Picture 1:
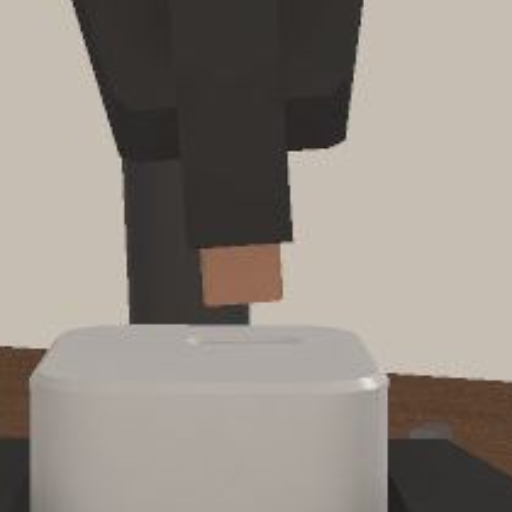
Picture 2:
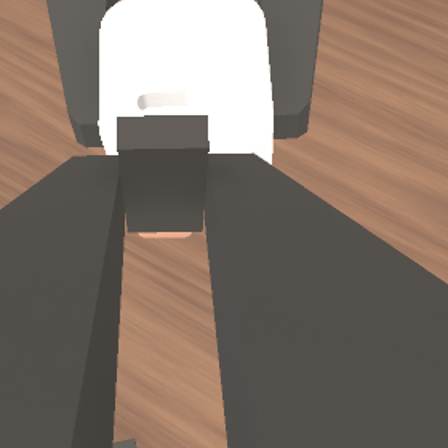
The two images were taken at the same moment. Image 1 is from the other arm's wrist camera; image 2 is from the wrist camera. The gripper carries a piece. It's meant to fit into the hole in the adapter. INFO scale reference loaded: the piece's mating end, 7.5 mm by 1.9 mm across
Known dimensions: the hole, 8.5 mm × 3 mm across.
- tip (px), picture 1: [243, 302]
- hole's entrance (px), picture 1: [244, 340]
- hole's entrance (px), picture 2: [165, 100]
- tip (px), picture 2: [165, 230]
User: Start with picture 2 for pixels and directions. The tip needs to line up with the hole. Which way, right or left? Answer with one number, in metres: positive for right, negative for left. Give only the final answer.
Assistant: 0.0039
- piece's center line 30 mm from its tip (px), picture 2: [163, 145]
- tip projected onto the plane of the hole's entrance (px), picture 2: [165, 231]
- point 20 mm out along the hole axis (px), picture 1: [244, 90]
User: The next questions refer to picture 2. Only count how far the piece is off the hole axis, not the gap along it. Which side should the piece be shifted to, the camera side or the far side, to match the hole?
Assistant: The far side, 19.6 mm.
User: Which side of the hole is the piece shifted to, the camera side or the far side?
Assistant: The camera side, 19.6 mm.
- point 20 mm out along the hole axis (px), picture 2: [153, 34]
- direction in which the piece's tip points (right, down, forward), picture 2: [0.05, 0.51, 0.86]
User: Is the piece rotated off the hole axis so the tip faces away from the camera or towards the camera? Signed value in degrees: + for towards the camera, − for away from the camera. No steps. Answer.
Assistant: -1
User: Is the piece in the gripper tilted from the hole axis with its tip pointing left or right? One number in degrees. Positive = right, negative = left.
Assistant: -4
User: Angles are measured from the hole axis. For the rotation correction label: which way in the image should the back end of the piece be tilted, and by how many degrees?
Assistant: Left, 4°
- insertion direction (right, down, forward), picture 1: [0.00, 1.00, 0.07]
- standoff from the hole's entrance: 0.0004 m
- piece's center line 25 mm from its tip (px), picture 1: [224, 35]
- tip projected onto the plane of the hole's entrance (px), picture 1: [243, 306]
